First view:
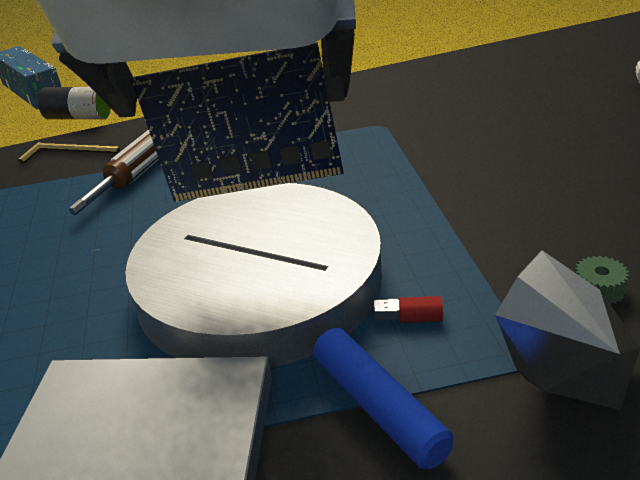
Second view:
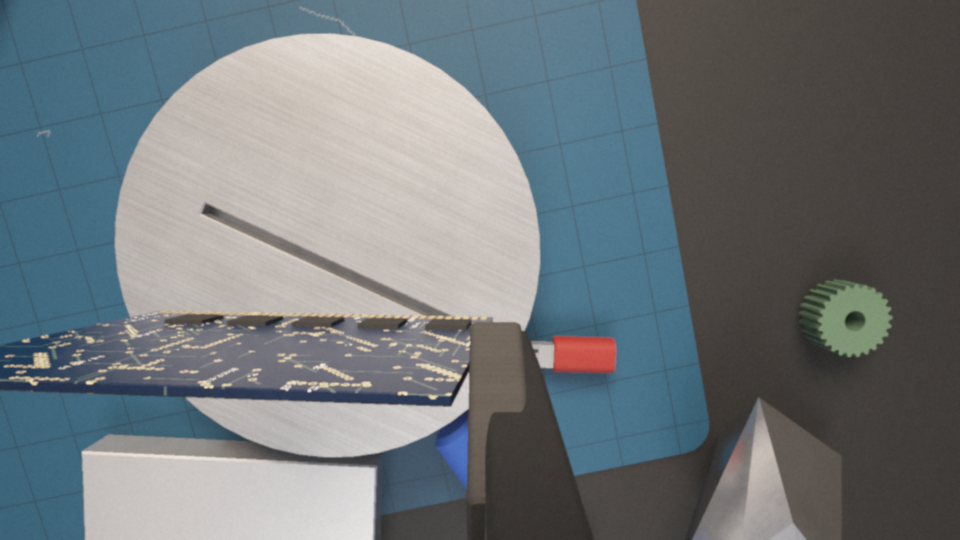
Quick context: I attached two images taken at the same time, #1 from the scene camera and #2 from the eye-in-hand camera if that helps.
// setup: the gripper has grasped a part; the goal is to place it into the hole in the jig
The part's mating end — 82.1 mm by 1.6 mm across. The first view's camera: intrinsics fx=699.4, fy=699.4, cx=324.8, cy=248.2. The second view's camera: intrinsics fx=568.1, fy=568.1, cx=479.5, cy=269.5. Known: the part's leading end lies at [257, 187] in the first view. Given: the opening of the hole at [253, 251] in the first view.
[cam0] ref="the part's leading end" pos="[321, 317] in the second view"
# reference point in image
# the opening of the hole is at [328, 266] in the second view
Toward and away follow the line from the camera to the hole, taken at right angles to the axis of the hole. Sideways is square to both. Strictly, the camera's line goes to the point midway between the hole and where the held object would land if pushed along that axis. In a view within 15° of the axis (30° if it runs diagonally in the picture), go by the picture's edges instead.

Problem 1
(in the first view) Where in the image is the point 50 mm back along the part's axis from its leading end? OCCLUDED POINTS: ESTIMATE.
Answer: [230, 86]
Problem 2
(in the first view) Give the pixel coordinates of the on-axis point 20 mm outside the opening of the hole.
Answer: [247, 219]
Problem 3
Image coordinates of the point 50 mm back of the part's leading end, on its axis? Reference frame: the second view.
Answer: [194, 367]
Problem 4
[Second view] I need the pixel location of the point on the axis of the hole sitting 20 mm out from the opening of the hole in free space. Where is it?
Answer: [309, 274]
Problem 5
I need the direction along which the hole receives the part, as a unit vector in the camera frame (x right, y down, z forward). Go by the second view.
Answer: [0.00, -0.12, 0.99]
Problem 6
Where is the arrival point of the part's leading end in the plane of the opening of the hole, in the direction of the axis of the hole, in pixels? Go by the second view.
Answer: [358, 289]
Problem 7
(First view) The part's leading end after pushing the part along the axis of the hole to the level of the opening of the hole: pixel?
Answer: [269, 259]
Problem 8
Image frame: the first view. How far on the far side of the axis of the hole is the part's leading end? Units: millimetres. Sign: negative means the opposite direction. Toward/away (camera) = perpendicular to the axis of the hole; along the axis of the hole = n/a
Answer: -9
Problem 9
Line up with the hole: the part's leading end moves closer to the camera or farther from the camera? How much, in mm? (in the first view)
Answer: Farther, 9 mm
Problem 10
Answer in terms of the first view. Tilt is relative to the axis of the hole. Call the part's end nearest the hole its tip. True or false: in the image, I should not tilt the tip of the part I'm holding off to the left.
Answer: False
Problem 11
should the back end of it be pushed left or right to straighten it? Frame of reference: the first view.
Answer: right
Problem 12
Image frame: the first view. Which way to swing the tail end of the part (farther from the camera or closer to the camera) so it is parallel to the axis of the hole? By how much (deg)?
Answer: Closer, 4.0°
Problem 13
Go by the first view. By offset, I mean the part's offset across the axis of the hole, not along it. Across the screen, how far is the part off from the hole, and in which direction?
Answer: 8 mm to the right
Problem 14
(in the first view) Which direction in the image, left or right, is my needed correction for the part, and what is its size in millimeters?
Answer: Left, 8 mm
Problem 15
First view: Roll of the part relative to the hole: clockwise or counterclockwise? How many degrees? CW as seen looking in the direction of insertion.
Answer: Counterclockwise, 25.1°
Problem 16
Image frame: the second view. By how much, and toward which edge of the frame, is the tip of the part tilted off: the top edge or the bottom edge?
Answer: 5.6° toward the bottom edge
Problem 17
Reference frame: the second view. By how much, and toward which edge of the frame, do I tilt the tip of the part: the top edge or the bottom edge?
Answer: 5.6° toward the top edge
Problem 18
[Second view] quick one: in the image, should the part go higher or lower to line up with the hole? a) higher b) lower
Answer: a
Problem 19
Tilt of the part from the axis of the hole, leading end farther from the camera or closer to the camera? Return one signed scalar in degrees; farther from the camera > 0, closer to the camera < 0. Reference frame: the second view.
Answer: -3.9
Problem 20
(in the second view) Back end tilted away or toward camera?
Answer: away
